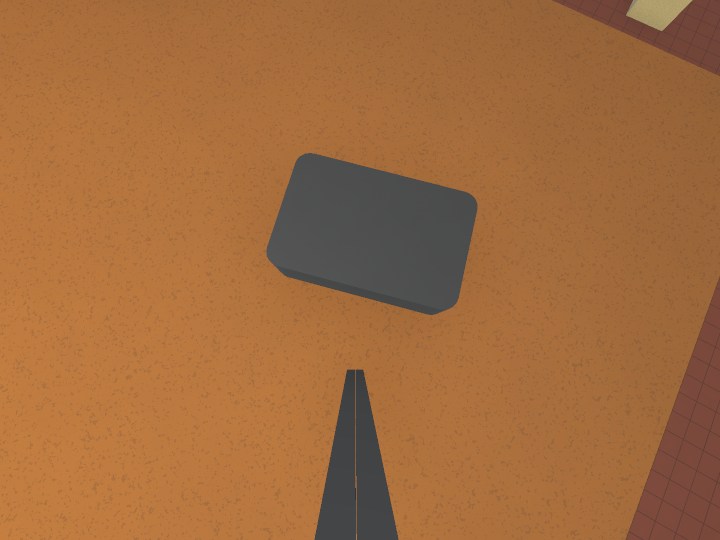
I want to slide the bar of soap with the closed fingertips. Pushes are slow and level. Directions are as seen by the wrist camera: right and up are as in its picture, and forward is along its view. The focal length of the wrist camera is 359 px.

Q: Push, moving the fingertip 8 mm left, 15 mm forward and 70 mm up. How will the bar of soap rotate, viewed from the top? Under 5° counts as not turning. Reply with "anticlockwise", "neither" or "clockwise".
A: clockwise

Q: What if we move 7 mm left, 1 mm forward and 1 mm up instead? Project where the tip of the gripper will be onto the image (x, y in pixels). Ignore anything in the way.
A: (339, 377)

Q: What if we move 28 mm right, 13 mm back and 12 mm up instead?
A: (429, 359)
